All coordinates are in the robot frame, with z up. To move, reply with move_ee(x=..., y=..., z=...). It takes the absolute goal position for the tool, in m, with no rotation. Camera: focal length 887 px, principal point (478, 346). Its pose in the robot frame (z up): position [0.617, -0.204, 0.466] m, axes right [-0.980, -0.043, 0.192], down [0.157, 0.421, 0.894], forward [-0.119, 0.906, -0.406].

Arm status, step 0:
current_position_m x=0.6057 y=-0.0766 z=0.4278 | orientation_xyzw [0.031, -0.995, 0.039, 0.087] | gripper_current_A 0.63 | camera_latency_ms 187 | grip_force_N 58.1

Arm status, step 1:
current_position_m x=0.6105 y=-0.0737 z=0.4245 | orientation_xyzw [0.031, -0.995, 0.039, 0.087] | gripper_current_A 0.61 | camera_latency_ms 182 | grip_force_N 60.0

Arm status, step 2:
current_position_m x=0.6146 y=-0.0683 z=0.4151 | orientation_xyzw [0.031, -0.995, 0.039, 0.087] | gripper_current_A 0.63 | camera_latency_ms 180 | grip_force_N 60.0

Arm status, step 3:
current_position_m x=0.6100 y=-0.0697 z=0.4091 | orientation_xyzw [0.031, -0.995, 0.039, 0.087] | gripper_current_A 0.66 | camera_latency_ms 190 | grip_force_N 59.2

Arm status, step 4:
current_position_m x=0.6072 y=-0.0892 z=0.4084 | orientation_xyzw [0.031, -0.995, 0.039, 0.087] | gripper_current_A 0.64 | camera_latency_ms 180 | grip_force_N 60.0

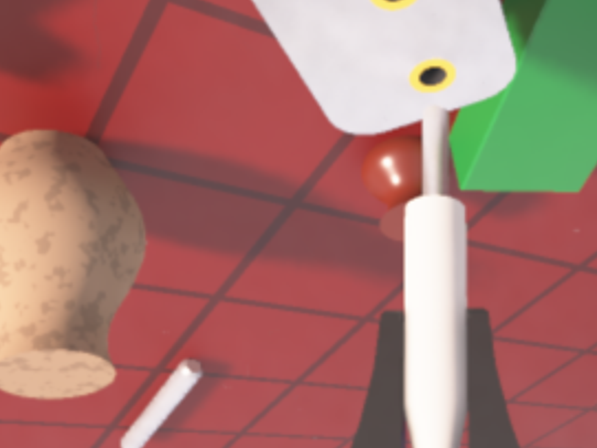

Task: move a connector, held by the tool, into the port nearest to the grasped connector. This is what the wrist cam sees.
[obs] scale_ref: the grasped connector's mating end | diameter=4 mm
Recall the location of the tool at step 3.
x=0.6100 y=-0.0697 z=0.4091
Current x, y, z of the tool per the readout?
x=0.6072 y=-0.0892 z=0.4084
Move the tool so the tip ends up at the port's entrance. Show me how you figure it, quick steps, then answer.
Now at x=0.6072 y=-0.0892 z=0.4084
Move by x=-0.0001 y=-0.0043 z=-0.0030
x: 0.6072 - 0.0001 = 0.6071
y: -0.0892 - 0.0043 = -0.0935
z: 0.4084 - 0.0030 = 0.4054
Answer: move_ee(x=0.6071, y=-0.0935, z=0.4054)
